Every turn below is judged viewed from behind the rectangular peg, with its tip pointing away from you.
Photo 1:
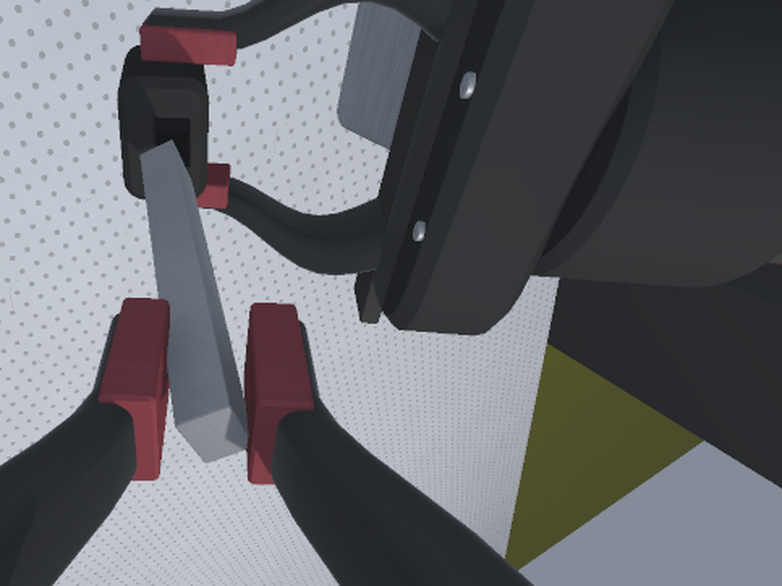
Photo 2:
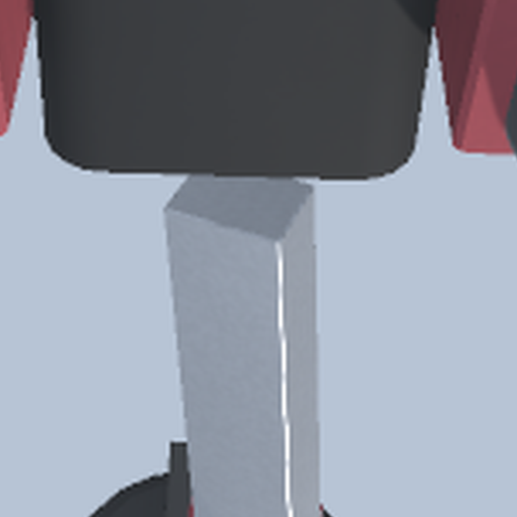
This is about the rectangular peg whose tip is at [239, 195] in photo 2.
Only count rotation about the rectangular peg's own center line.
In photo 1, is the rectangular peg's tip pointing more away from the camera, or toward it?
Away
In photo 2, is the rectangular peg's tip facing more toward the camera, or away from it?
Toward
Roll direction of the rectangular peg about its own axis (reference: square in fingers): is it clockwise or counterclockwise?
Counterclockwise
